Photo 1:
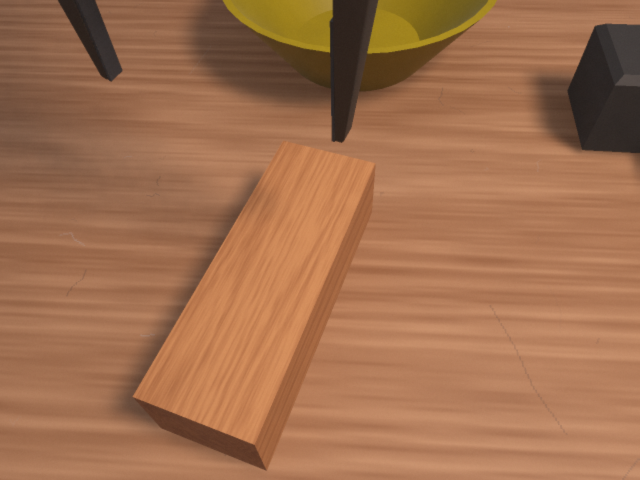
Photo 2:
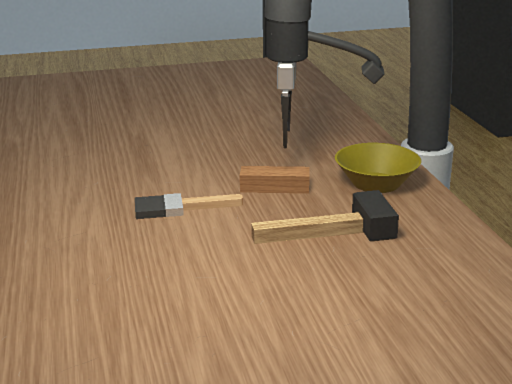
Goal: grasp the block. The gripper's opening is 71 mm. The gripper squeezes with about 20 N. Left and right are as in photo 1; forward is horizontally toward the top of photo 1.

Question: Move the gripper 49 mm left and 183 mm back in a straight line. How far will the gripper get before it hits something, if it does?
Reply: All the way
